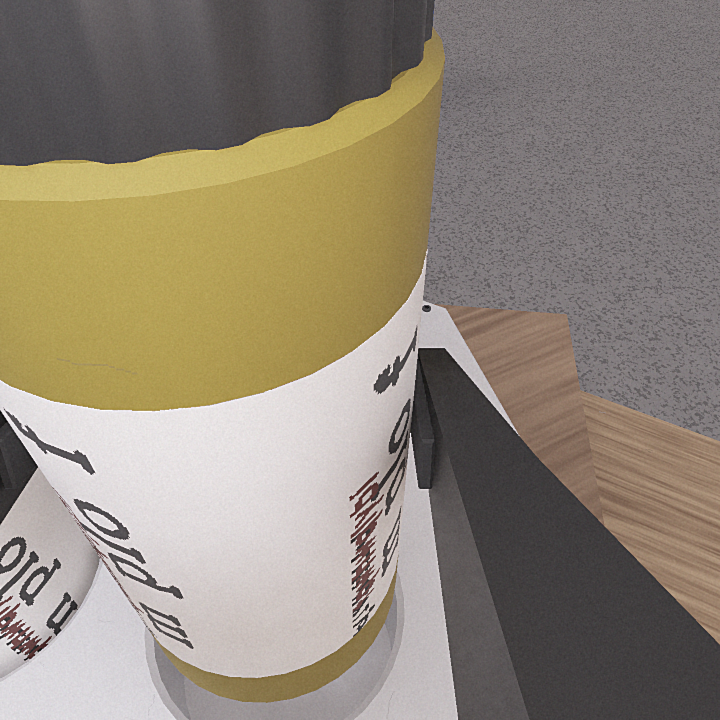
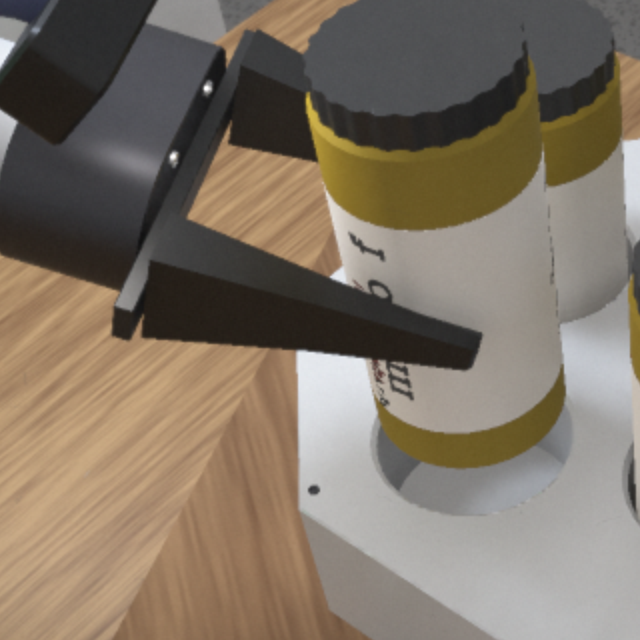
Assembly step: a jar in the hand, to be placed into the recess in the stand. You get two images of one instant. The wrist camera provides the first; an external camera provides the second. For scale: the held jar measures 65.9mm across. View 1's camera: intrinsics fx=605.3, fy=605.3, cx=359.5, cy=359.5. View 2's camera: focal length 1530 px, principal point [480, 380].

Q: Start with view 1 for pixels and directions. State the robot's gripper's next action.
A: It's lined up and straight, so push it straight in.
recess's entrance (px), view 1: [276, 605]
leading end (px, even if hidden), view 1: [274, 570]
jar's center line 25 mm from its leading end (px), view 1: [263, 523]
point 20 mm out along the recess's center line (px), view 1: [269, 575]
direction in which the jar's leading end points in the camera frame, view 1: [0.00, 0.70, 0.72]
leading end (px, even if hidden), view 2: [471, 398]
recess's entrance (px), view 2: [473, 432]
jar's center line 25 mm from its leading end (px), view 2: [463, 349]
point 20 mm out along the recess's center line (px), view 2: [468, 395]
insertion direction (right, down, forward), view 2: [0.10, 0.67, 0.73]
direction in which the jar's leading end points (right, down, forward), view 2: [0.11, 0.67, 0.73]
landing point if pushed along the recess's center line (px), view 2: [477, 435]
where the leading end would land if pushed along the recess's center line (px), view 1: [281, 600]
